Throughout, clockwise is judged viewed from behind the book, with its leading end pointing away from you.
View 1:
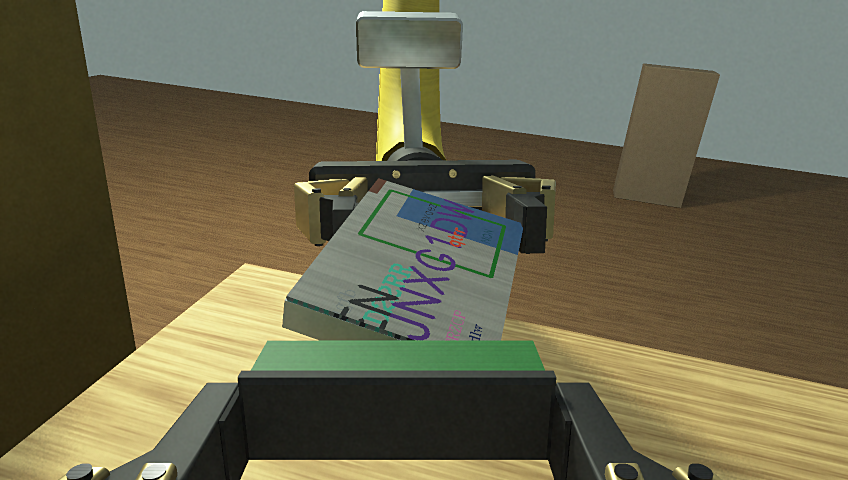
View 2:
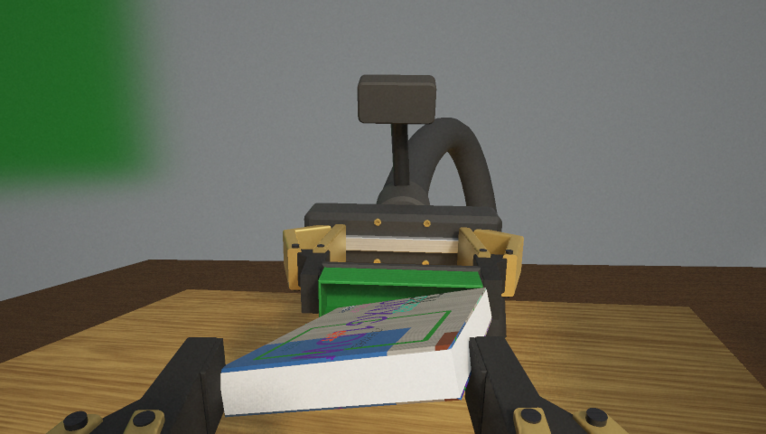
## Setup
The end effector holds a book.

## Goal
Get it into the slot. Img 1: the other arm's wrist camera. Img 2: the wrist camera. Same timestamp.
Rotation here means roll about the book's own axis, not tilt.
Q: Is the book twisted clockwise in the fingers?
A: No

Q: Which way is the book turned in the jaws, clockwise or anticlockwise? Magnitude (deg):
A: 11° anticlockwise
